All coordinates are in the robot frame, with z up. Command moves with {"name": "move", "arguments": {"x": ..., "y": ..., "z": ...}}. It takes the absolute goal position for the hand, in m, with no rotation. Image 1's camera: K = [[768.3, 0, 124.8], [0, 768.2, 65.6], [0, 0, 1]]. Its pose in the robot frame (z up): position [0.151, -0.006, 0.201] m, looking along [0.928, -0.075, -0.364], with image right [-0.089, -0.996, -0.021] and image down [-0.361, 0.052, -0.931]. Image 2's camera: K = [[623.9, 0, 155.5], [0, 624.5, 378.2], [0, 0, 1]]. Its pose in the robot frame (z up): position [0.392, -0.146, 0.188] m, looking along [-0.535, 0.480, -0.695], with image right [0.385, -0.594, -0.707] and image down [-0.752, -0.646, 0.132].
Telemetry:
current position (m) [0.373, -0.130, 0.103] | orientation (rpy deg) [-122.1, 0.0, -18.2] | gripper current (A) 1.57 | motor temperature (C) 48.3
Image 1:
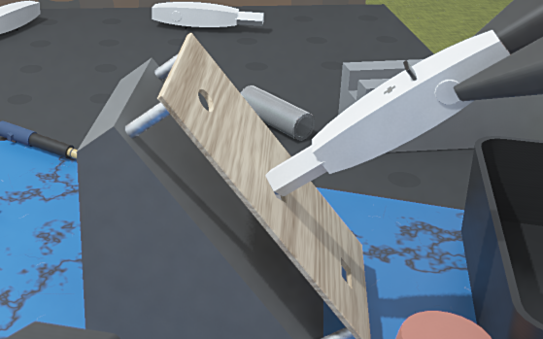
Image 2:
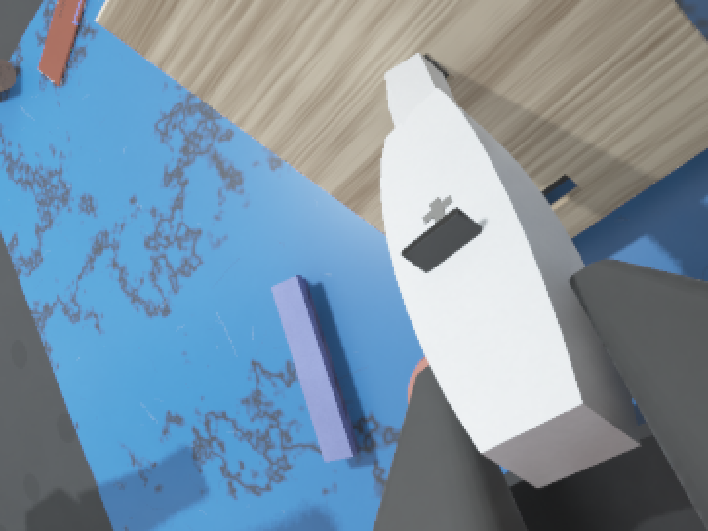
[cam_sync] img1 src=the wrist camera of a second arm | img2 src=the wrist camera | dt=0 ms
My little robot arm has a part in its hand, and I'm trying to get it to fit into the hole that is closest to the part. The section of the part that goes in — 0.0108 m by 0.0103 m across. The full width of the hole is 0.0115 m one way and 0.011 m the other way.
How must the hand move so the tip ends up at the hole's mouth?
{"name": "move", "arguments": {"x": 0.373, "y": -0.131, "z": 0.101}}
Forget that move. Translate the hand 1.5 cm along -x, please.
{"name": "move", "arguments": {"x": 0.358, "y": -0.130, "z": 0.103}}
